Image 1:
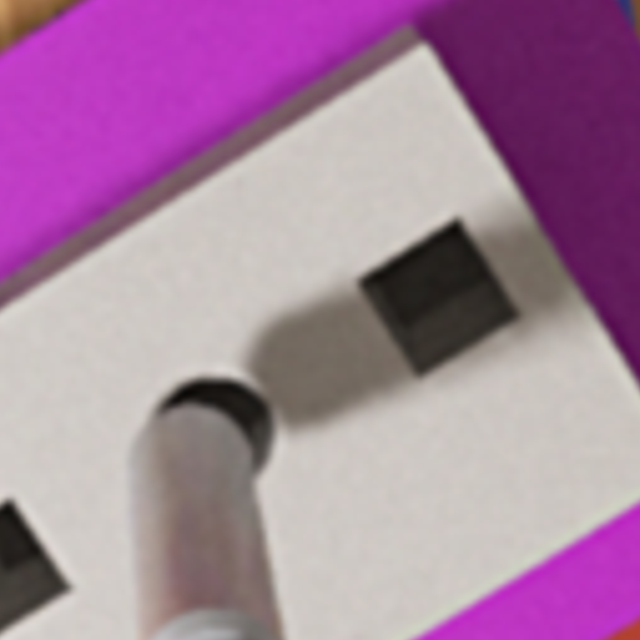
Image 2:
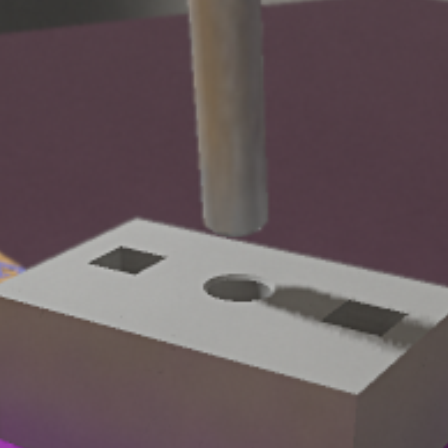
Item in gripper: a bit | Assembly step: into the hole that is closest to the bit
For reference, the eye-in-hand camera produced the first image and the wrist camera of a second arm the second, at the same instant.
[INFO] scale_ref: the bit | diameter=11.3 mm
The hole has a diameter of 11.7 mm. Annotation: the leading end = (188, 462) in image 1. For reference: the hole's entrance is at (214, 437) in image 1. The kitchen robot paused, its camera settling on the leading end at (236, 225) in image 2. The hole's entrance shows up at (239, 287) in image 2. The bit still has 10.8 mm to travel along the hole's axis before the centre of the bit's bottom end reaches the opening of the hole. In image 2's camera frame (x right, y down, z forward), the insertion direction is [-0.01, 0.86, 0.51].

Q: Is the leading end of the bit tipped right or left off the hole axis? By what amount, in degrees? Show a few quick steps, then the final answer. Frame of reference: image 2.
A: Leading end at (236, 225)
30 mm back along its center line: (227, 51)
If it were straight, that would be at (240, 45)
The difference has a component of 12.8 px left
At about 6.2 px/mm, that's 12.8 / 6.2 = 2.1 mm
Its tail end leans asin(2.1 / 30) = 4° that way, so its leading end points right
Final answer: Right, 4 degrees
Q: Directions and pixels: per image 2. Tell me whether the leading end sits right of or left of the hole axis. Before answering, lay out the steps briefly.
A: Leading end at (236, 225), hole at (239, 287)
Gap along the axis ≈ 10.8 mm
Pushed straight in, it lands at (235, 283)
Its miss has a component of 4.8 px left
Scale that way ≈ 5.55 px/mm
Offset = 4.8 / 5.55 = 0.9 mm
Final answer: Left
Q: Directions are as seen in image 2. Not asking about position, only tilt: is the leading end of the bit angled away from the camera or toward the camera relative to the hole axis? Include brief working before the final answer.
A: Leading end at (236, 225)
30 mm back along its center line: (227, 51)
If it were straight, that would be at (240, 45)
The difference has a component of 4.2 px toward the camera
At about 1.24 px/mm, that's 4.2 / 1.24 = 3.4 mm
Its tail end leans asin(3.4 / 30) = 7° that way, so its leading end points away from the camera
Final answer: Away
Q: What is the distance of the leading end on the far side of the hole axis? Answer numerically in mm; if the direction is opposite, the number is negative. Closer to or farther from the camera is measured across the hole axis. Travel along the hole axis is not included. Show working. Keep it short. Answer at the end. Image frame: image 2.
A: Image 2: leading end at (236, 225), hole at (239, 287)
Image 1: leading end at (188, 462), hole at (214, 437)
Let g be the gap along the axis, d the offset away from image 2's camera, and s the offset to the right in image 2
s ≈ -0.9 mm
In image 2 it looks 10.7 mm out along the axis: 0.93 g + 0.37 d = 10.7
In image 1 it looks -2.1 mm across the axis (right is positive): -0.93 d + 0.37 s = -2.1
Solving: g = 10.7 mm, d = 1.9 mm
Final answer: +1.9
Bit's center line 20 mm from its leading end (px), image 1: (198, 543)
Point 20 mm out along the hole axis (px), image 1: (209, 487)
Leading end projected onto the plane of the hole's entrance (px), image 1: (192, 436)
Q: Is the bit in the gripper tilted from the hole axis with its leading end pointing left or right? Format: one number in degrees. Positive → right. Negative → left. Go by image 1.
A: -4
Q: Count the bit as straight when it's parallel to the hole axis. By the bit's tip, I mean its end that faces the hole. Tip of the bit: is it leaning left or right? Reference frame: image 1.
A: Left.
